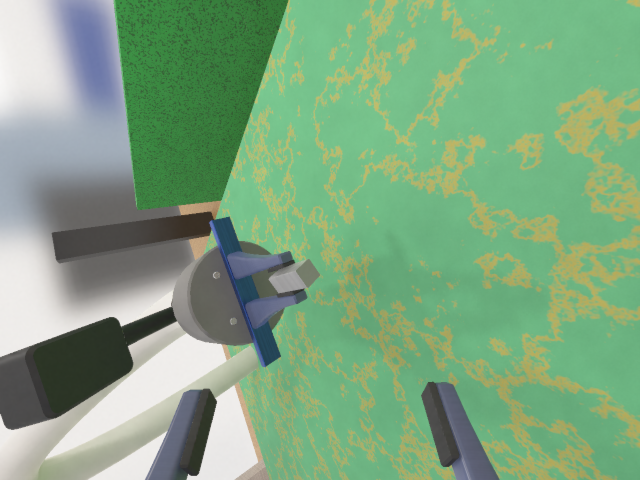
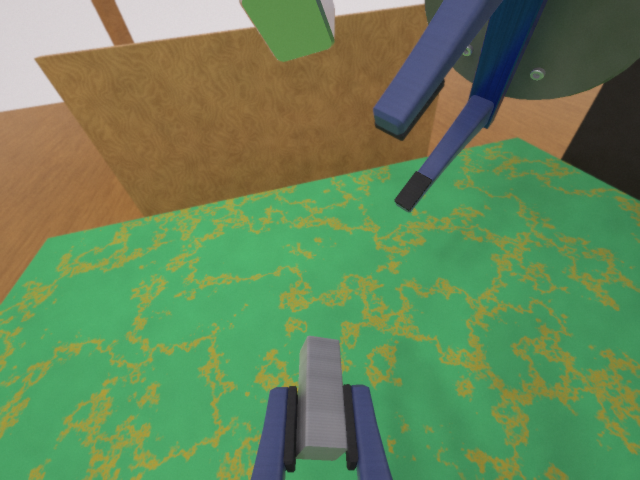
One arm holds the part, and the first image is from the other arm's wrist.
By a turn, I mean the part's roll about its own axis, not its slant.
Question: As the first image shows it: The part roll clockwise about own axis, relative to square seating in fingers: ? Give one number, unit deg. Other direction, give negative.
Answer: -17

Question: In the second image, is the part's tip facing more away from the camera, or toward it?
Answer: Away

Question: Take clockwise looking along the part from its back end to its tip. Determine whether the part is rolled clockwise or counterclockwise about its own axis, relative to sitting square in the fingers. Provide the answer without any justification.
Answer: Clockwise

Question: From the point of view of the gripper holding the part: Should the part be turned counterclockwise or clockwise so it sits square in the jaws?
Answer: Counterclockwise

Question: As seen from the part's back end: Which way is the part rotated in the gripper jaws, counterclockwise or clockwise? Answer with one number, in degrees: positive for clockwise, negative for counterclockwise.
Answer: 17

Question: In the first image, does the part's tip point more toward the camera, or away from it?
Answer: Toward
